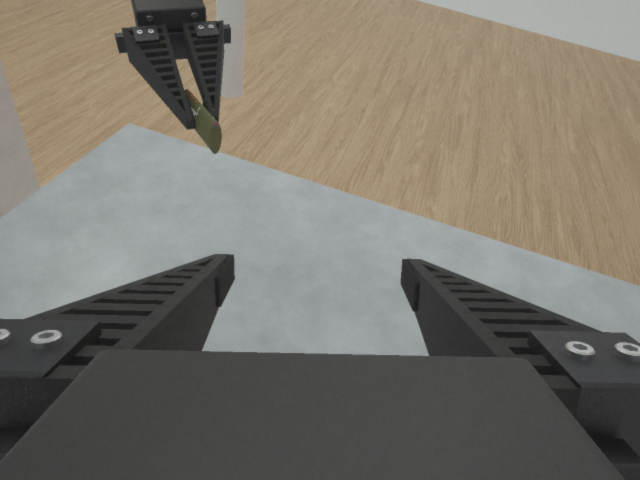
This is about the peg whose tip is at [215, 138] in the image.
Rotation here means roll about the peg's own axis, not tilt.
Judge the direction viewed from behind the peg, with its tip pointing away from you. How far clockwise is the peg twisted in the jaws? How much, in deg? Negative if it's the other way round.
-10
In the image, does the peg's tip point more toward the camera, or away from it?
toward
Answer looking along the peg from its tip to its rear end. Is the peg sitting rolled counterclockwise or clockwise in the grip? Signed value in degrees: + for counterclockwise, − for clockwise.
-10
